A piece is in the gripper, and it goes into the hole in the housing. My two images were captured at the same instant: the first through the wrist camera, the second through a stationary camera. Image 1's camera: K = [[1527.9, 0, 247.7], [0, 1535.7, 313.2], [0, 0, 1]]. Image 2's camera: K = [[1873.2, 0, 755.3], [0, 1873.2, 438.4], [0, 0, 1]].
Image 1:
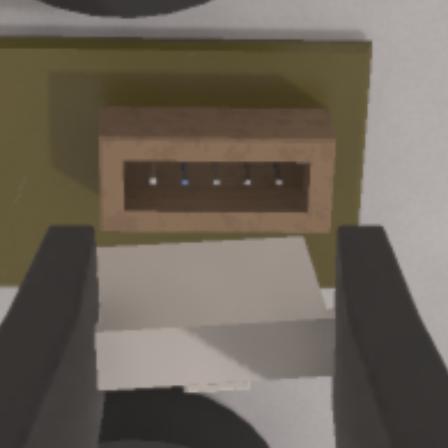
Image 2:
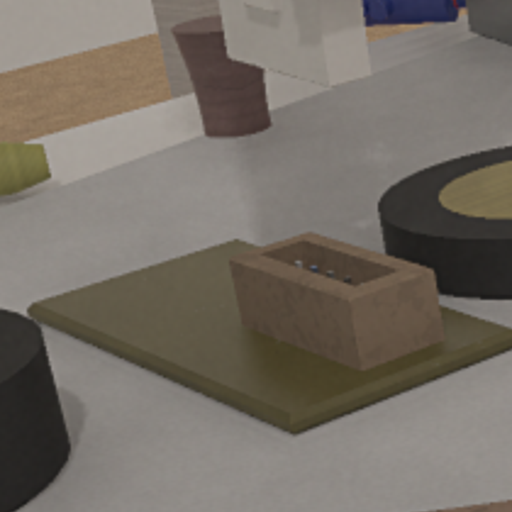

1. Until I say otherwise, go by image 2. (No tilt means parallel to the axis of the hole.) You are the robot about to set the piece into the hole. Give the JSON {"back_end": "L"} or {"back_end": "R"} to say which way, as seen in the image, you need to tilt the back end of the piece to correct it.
{"back_end": "L"}
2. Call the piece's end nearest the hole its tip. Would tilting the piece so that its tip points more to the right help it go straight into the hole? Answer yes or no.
yes
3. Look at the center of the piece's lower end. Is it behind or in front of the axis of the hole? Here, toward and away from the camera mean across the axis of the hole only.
Behind
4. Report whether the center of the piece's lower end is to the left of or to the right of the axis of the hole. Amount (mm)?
Right, 1 mm
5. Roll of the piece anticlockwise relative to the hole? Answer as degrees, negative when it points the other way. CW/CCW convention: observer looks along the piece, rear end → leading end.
+1.9
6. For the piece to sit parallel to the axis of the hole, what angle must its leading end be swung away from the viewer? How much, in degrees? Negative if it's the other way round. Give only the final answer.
-3.3
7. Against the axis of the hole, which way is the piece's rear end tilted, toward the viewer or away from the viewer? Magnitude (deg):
Toward, 3.3°
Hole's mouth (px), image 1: [216, 187]
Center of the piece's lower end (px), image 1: [200, 266]
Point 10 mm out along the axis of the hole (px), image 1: [219, 221]
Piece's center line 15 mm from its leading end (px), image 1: [213, 332]
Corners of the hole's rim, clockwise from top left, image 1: [123, 160], [310, 162], [308, 213], [123, 211]
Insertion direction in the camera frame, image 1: [-0.05, -0.50, 0.86]
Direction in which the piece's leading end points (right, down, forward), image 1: [-0.12, -0.50, 0.86]
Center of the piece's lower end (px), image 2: [298, 67]
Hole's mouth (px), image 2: [328, 262]
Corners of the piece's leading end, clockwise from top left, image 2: [228, 59], [269, 48], [371, 77], [329, 88]
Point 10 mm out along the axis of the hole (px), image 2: [315, 193]
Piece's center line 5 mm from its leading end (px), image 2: [293, 31]
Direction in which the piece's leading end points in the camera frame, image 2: [0.03, 0.89, 0.45]
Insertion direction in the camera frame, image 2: [0.08, 0.91, 0.41]
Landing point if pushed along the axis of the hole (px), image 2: [332, 253]
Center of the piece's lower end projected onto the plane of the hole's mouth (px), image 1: [196, 169]
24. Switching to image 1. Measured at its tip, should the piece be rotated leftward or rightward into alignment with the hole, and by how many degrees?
Rightward, 3.9°
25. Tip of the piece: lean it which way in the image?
Right
